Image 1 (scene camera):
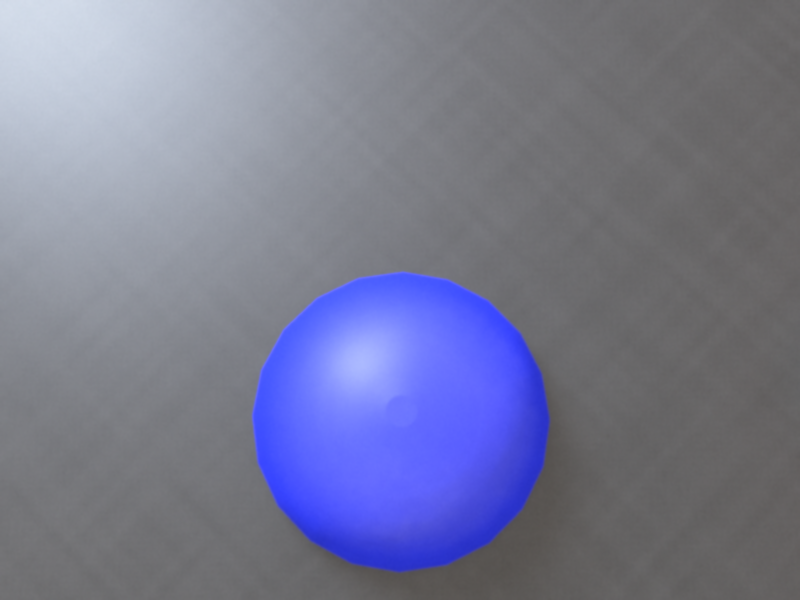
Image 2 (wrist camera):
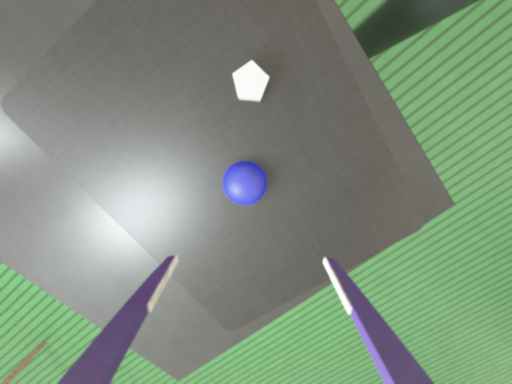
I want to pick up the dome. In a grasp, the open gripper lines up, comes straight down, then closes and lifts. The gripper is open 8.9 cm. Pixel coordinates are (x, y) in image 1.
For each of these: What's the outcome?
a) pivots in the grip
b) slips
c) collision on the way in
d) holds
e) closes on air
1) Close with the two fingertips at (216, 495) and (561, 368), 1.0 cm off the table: d
